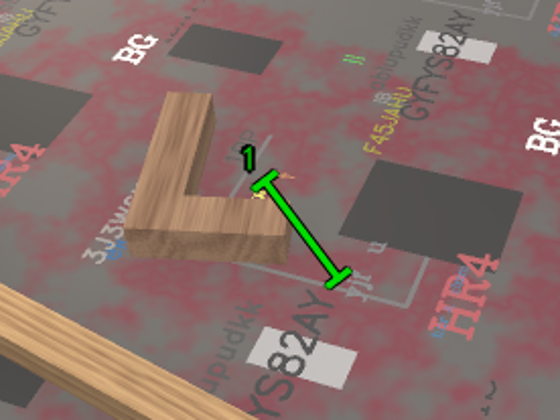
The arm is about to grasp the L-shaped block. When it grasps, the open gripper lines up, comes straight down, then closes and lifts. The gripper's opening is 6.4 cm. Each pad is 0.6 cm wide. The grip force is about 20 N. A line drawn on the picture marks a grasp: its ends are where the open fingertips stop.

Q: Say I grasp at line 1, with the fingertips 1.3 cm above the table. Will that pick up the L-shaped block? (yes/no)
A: no
